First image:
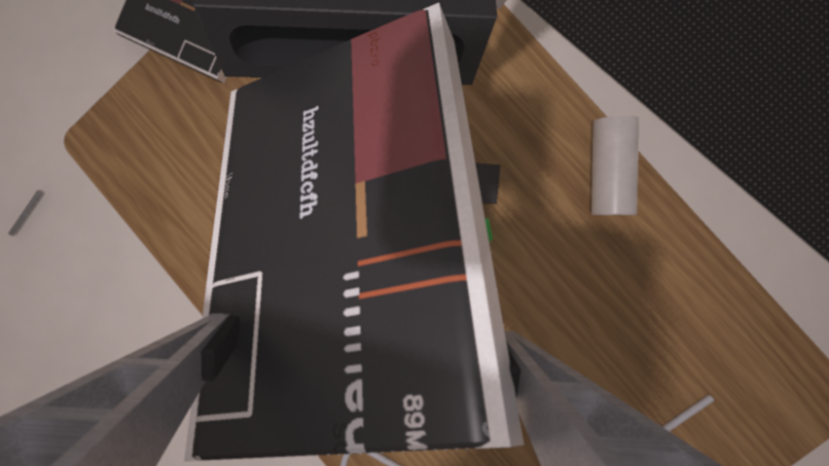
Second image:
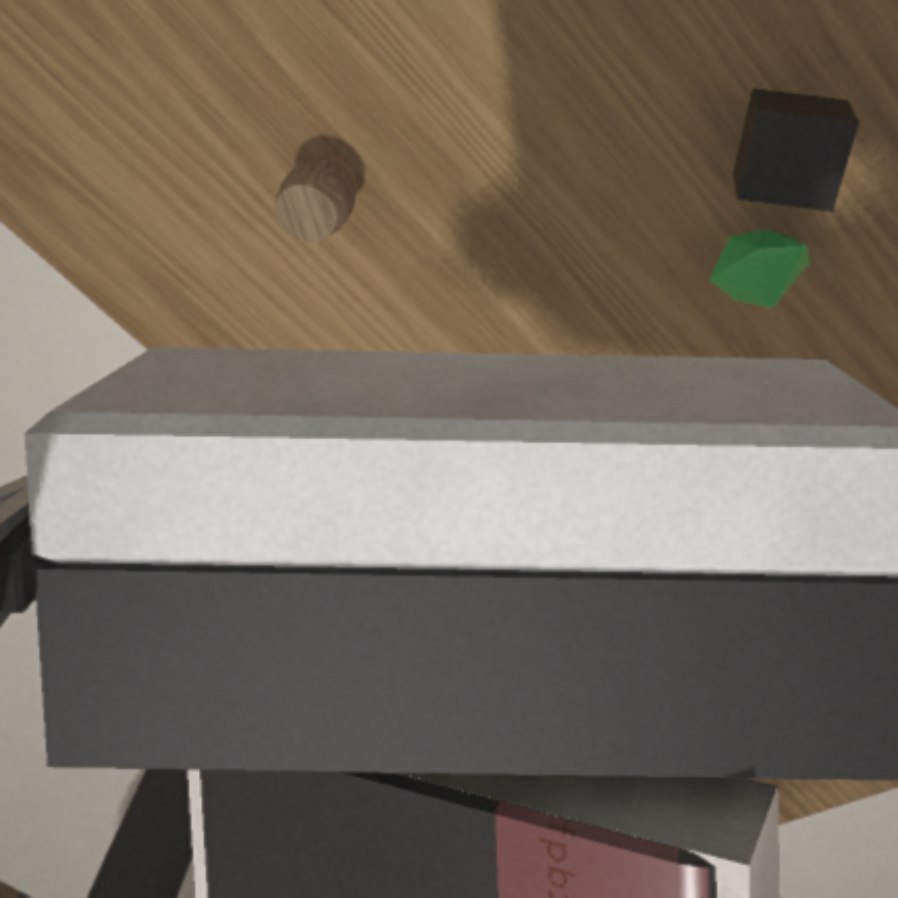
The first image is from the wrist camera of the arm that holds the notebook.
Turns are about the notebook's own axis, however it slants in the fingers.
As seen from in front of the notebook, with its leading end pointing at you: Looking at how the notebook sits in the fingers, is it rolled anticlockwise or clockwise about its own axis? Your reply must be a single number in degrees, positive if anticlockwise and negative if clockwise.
-27.6
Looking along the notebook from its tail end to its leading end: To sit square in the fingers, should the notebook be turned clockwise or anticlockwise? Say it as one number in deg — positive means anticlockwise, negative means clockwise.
-27.6
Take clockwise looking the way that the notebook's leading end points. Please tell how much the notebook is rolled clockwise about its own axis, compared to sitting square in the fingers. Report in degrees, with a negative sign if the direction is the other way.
-27.6
